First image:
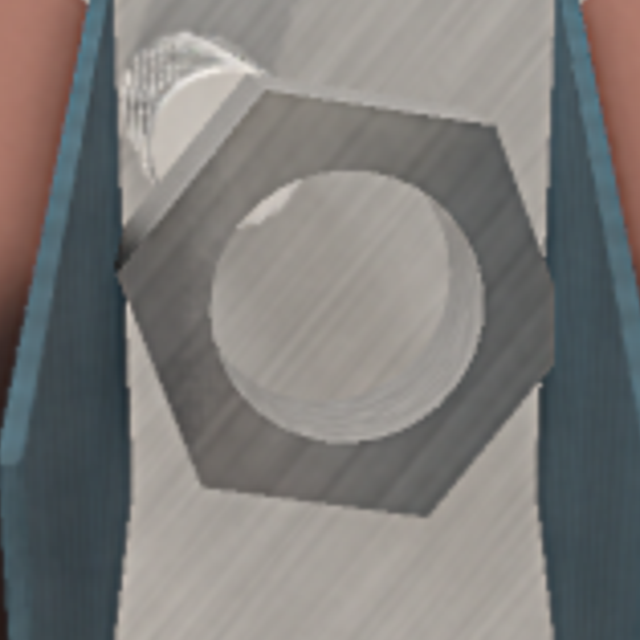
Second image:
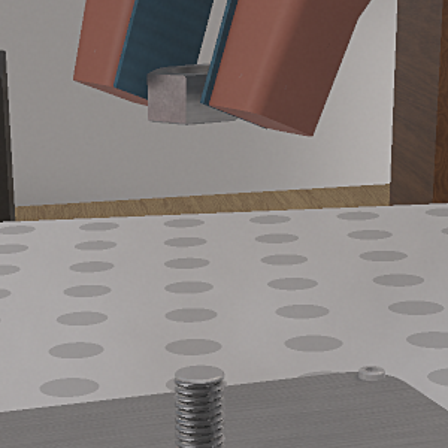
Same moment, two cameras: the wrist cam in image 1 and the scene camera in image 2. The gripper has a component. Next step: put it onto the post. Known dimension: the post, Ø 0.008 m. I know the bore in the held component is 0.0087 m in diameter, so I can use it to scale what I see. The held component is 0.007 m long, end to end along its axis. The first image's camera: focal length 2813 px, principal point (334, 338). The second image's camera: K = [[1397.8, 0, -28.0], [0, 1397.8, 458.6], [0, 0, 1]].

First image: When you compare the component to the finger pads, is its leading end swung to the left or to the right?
left
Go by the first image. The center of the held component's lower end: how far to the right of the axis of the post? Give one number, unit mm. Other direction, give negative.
0
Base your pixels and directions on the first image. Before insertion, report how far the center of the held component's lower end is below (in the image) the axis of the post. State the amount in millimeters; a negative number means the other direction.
0
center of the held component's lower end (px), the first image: (323, 275)
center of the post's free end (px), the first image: (227, 148)
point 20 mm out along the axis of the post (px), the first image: (268, 200)
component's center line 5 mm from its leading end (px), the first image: (340, 298)
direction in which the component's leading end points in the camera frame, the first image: [-0.12, -0.17, 0.98]
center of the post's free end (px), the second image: (199, 372)
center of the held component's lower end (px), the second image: (197, 117)
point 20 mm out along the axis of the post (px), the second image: (198, 245)
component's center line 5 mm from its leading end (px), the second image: (197, 82)
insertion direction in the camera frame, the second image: [0.07, 0.93, 0.36]
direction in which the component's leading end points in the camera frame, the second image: [0.07, 0.93, 0.36]
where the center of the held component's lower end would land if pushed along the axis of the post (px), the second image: (200, 372)
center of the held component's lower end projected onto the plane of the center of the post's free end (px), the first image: (226, 151)
